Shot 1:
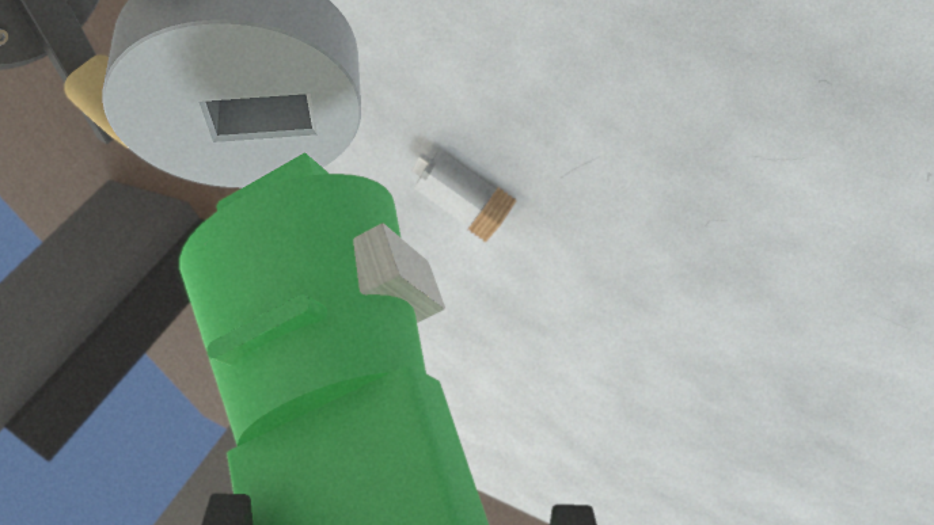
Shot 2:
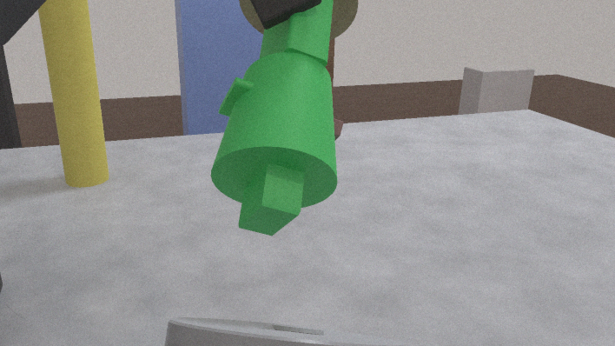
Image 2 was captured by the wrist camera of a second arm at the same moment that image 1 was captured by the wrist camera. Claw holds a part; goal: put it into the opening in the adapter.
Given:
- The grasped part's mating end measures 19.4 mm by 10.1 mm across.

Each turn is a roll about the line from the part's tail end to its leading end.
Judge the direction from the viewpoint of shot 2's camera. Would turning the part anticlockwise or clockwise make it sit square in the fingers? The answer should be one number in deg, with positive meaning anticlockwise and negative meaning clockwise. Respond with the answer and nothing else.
27
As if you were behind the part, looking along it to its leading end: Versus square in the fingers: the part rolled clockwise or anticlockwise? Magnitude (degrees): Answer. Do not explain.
27° anticlockwise
